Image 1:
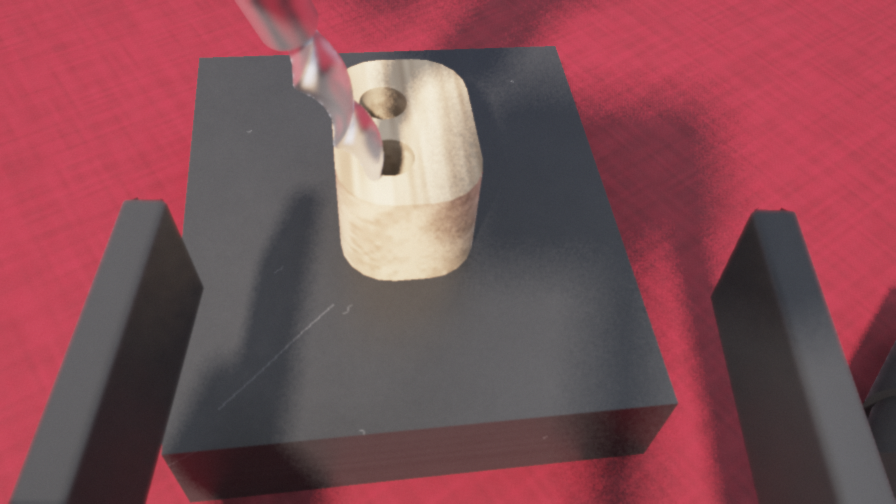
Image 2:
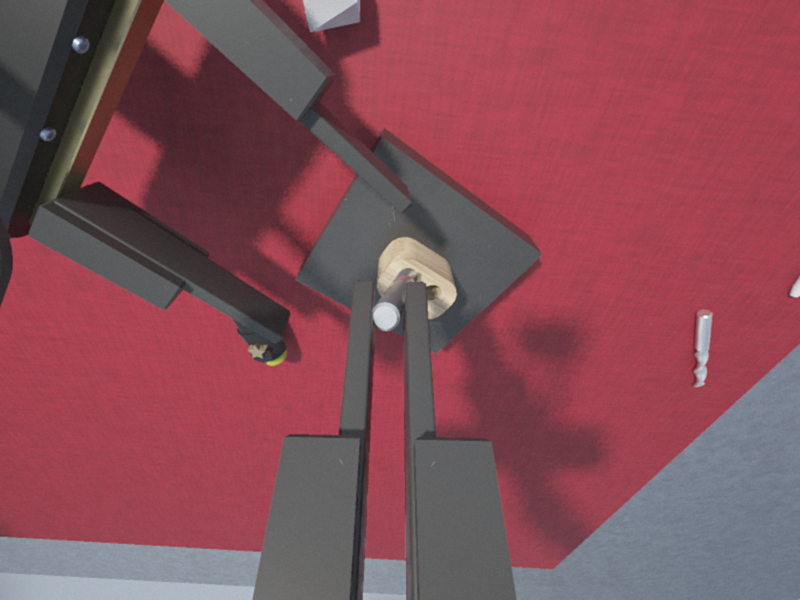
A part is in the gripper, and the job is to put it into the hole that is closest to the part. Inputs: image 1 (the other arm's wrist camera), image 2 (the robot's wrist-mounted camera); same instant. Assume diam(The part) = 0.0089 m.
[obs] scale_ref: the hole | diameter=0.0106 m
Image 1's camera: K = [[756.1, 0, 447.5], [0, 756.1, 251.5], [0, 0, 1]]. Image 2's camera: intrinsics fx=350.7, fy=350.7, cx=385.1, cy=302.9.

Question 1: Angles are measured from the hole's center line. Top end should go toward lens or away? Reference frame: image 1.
away
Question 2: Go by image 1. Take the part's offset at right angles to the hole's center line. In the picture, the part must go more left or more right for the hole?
More right
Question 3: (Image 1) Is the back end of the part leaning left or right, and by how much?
Left, 13°
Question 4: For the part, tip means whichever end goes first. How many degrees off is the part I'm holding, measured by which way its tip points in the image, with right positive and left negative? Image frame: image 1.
13°
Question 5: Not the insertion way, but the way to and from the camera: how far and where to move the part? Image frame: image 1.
2.8 mm farther from the camera
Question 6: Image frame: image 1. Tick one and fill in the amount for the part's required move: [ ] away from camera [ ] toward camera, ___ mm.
Away from camera, 2.8 mm
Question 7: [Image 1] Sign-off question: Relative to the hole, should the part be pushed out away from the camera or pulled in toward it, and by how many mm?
Out away from the camera, 2.8 mm
